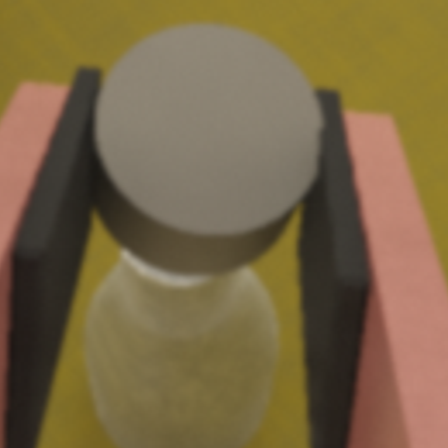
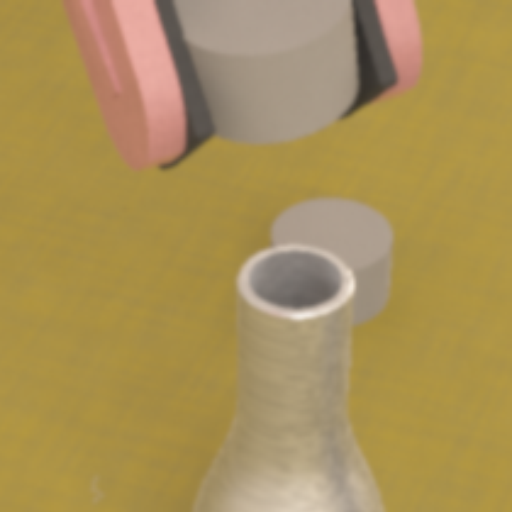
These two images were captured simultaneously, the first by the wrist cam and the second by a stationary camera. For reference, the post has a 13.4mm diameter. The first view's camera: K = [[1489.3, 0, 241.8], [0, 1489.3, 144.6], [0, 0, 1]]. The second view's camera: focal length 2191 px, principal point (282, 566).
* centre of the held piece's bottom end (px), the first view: (193, 177)
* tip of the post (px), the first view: (180, 224)
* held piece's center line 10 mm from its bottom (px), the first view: (208, 133)
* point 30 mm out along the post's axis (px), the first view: (180, 101)
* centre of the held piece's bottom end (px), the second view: (270, 90)
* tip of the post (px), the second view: (295, 279)
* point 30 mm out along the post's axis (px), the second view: (302, 54)
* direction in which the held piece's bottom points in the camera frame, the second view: [0.09, 0.66, 0.74]
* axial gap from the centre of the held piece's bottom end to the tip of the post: 23.4 mm
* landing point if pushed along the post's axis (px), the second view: (267, 262)
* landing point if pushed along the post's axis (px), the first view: (192, 263)
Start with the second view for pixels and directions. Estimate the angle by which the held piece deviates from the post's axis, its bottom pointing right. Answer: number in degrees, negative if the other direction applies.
6.5
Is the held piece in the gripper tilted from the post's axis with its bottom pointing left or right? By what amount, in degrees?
right, 6.5°
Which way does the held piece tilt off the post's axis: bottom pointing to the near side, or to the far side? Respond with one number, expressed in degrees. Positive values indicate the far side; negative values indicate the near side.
2.9
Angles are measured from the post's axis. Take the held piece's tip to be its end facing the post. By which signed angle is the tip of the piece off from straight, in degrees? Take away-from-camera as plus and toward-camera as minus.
+2.9°
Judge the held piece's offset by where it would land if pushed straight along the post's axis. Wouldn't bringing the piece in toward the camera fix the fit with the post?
Yes
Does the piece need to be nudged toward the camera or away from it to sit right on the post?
Toward it
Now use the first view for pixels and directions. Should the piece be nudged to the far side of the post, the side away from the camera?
Yes
